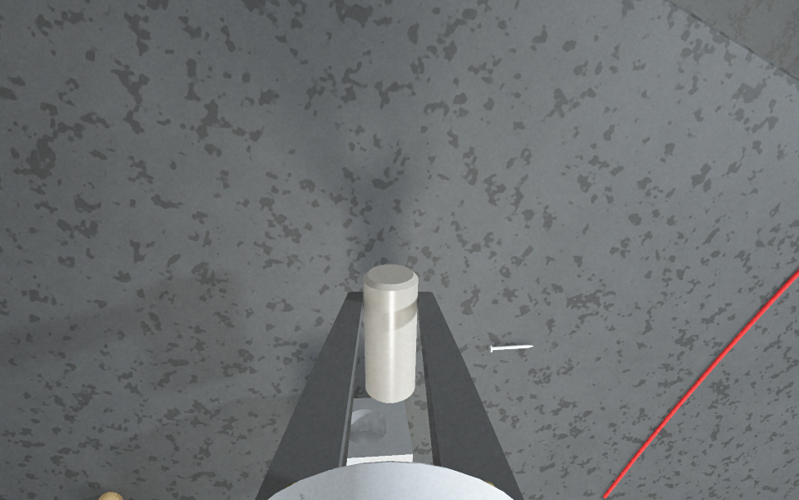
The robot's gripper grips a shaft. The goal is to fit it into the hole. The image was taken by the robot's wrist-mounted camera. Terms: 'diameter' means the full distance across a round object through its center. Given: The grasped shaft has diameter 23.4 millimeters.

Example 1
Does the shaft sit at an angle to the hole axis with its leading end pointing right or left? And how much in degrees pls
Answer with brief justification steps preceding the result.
Leading end at (390, 388)
50 mm back along its center line: (390, 295)
If it were straight, that would be at (394, 297)
The difference has a component of 3.6 px left
At about 2.33 px/mm, that's 3.6 / 2.33 = 1.5 mm
Its back end leans asin(1.5 / 50) = 2° that way, so its leading end points right
Answer: right, 2°
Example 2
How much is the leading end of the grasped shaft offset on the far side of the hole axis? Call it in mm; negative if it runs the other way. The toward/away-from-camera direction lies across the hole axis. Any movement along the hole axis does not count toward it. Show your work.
Leading end at (390, 388), hole at (365, 426)
Gap along the axis ≈ 36.5 mm
Pushed straight in, it lands at (387, 444)
Its miss has a component of 17.9 px closer to the camera
Scale that way ≈ 1.55 px/mm
Offset = 17.9 / 1.55 = 11.5 mm
Answer: -11.5
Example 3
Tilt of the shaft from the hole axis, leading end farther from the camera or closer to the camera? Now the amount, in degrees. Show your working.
Leading end at (390, 388)
50 mm back along its center line: (390, 295)
If it were straight, that would be at (394, 297)
The difference has a component of 1.9 px farther from the camera
At about 1.19 px/mm, that's 1.9 / 1.19 = 1.6 mm
Its back end leans asin(1.6 / 50) = 2° that way, so its leading end points closer to the camera
Answer: closer, 2°
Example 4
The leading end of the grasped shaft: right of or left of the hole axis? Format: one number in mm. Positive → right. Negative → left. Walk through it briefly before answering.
Leading end at (390, 388), hole at (365, 426)
Gap along the axis ≈ 36.5 mm
Pushed straight in, it lands at (387, 444)
Its miss has a component of 23.1 px right
Scale that way ≈ 1.92 px/mm
Offset = 23.1 / 1.92 = 12.0 mm
Answer: +12.0
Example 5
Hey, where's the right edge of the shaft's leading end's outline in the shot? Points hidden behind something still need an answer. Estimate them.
(410, 388)
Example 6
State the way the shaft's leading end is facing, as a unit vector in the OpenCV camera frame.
[-0.01, 0.92, 0.38]
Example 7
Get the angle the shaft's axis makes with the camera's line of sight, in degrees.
50°
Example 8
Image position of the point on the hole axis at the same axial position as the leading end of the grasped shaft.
(365, 371)
